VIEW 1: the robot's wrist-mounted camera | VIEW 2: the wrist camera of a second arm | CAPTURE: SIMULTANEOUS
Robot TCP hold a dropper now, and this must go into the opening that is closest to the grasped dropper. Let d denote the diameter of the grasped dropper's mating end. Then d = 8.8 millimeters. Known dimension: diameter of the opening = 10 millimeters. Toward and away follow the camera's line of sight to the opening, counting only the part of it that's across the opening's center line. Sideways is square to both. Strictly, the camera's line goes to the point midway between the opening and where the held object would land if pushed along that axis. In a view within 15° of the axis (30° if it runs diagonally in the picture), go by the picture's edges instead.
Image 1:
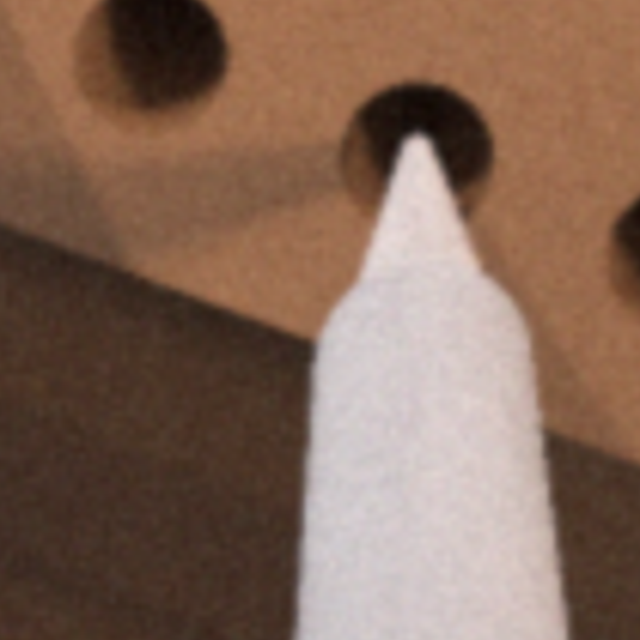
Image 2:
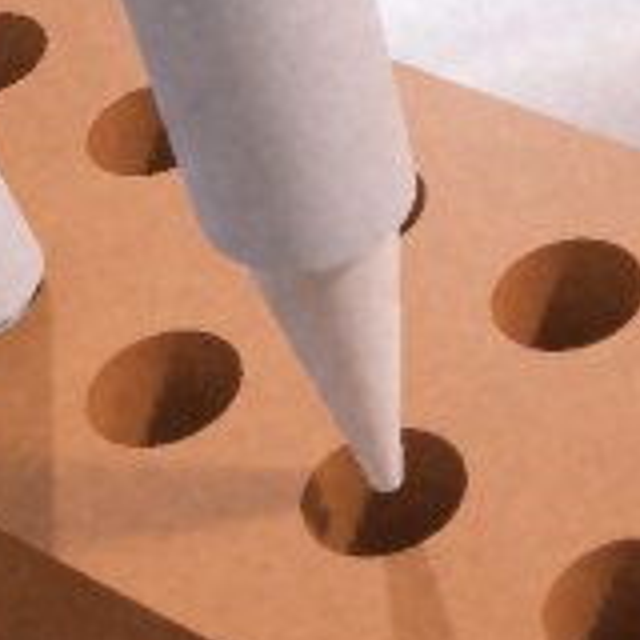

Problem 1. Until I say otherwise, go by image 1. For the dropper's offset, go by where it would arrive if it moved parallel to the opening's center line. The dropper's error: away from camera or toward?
Toward the camera.

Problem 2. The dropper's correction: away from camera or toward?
Away from the camera.

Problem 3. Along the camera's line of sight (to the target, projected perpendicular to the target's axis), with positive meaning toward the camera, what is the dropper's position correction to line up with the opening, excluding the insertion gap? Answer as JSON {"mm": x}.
{"mm": -0.6}

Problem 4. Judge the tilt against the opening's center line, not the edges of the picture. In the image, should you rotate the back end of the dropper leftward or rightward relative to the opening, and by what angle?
Leftward, 6°

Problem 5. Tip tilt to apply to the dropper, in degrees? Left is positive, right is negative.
-6°

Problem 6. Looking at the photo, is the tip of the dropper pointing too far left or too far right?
It's pointing too far left.
